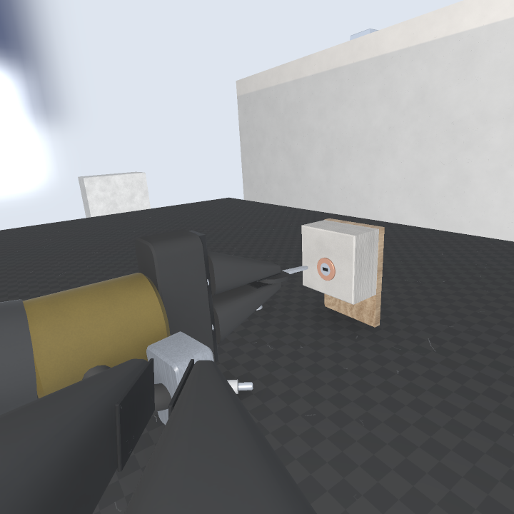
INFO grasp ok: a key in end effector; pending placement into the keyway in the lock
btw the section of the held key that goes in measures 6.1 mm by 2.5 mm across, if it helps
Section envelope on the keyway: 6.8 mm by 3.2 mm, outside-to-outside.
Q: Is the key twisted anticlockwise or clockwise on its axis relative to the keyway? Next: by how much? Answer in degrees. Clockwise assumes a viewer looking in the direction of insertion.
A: Hard to tell from this view: probably between 40.0 degrees clockwise and 11.0 degrees anticlockwise. A closer look or another angle would help.

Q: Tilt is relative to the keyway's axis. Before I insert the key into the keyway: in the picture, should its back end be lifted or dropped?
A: Dropped

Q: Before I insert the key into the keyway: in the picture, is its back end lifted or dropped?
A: Lifted

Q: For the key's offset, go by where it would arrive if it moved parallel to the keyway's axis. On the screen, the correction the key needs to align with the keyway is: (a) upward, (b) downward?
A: (b) downward

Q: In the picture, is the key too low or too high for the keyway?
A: It's too high in the picture.

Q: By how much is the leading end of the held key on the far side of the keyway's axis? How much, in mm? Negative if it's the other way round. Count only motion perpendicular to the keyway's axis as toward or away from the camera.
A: 0.8
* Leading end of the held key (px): (307, 267)
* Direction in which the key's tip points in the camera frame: [0.79, -0.14, 0.60]
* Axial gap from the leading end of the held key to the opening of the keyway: 19.1 mm
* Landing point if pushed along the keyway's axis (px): (322, 262)
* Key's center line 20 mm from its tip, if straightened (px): (290, 272)
